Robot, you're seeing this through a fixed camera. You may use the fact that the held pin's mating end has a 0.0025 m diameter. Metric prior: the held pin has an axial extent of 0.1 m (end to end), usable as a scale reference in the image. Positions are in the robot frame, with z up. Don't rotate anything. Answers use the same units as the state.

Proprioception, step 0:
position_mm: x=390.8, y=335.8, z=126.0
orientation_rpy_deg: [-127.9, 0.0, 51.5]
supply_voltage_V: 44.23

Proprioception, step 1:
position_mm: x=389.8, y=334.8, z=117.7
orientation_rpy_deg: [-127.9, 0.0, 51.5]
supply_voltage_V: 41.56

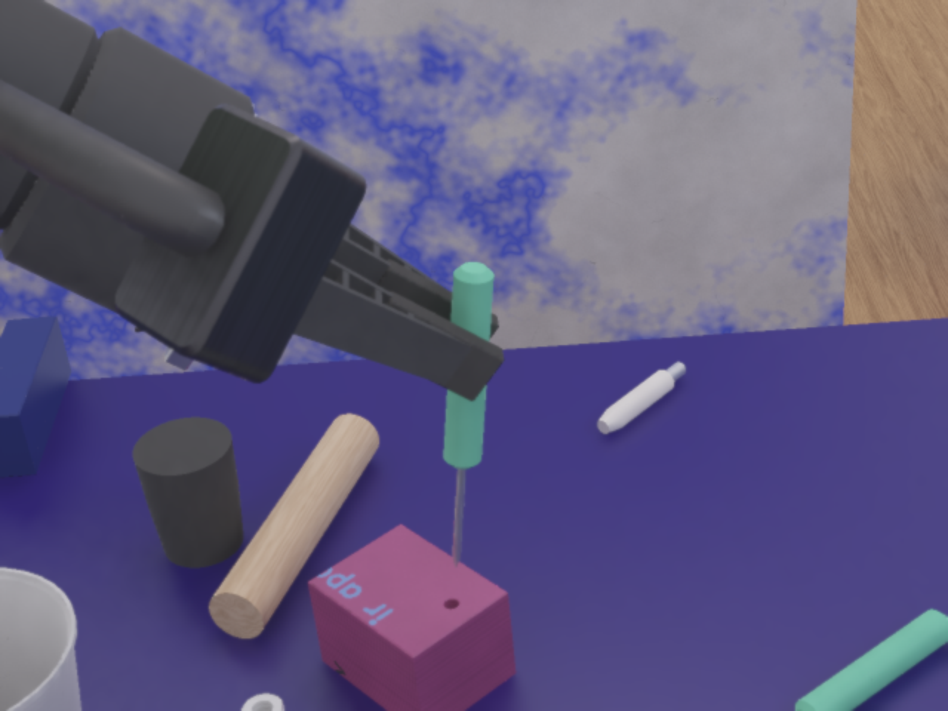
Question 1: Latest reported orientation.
[-127.9, 0.0, 51.5]

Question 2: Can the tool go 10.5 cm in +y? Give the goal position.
x=389.8, y=439.8, z=117.7

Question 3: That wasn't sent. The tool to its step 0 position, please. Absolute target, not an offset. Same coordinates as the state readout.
x=390.8, y=335.8, z=126.0
